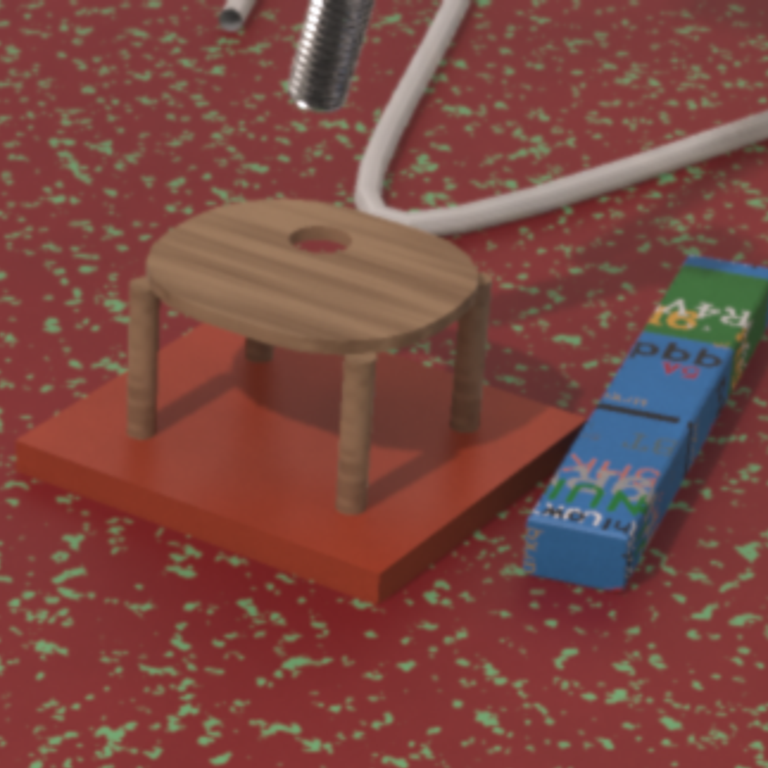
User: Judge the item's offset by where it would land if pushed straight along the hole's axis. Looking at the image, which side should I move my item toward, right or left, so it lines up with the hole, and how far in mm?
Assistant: Right, 2 mm

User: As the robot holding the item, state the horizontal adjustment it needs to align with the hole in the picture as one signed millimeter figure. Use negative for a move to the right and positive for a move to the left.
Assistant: -2 mm

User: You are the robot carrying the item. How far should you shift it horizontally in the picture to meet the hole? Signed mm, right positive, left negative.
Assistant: +2 mm

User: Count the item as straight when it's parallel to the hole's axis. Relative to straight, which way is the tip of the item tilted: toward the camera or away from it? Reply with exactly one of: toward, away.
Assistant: away

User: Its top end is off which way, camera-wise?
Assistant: Toward the camera.

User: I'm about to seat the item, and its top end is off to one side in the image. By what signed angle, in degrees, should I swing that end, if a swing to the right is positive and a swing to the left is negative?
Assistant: -10°
